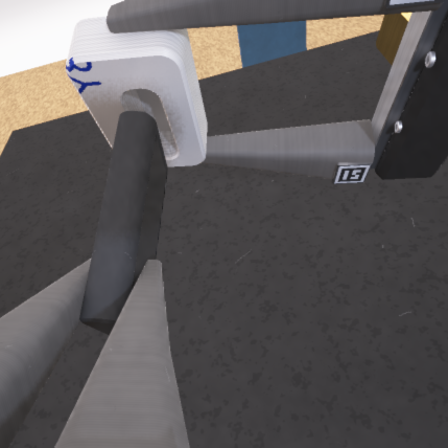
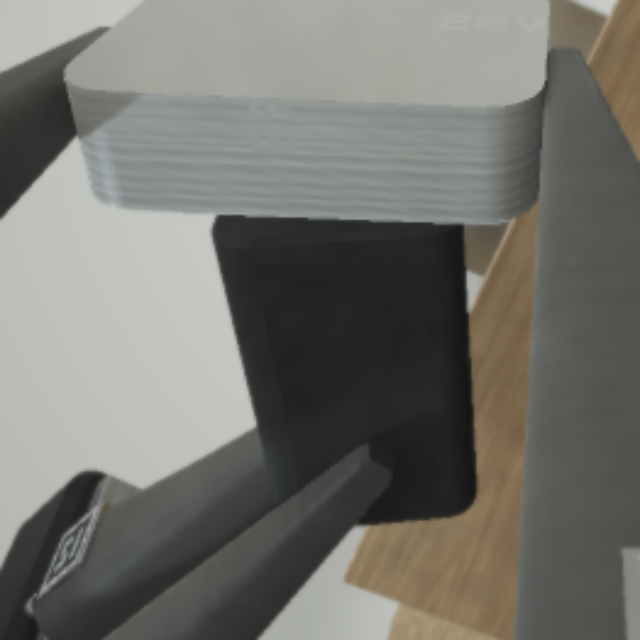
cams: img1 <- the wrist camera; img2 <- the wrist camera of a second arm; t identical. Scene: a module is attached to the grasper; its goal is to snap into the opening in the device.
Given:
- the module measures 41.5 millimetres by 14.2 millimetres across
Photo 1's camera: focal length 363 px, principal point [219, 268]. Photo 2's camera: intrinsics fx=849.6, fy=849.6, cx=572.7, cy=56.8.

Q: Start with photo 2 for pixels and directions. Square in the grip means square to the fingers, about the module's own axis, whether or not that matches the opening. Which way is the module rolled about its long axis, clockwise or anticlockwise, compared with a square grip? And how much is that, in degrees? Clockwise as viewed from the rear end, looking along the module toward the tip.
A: Anticlockwise, 2 degrees

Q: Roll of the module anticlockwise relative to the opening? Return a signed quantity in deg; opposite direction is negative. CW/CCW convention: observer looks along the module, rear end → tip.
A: -7

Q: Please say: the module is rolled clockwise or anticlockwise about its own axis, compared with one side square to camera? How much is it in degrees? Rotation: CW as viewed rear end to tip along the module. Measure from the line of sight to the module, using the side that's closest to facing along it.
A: Anticlockwise, 12 degrees

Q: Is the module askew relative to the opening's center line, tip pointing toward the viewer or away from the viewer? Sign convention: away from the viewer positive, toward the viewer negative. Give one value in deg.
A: -2

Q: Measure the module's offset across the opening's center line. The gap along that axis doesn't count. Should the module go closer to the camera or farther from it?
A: Closer

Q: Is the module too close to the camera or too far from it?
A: Too far

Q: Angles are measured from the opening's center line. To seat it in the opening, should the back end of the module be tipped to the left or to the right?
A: left

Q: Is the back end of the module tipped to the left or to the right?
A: right
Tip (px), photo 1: [146, 144]
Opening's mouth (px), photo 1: [152, 129]
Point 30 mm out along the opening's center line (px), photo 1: [146, 187]
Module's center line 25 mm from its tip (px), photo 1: [137, 198]
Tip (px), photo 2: [339, 209]
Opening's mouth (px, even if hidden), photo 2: [364, 149]
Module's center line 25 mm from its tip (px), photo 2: [354, 316]
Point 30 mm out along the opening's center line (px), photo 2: [374, 291]
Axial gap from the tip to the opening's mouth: 12 mm
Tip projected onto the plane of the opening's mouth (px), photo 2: [334, 147]
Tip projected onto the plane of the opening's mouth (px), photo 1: [149, 121]

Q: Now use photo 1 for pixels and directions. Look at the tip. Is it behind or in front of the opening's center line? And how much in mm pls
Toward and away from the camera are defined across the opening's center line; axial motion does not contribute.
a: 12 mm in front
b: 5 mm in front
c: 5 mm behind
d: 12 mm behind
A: b

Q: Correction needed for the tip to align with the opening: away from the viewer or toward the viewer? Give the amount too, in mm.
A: Away, 5 mm
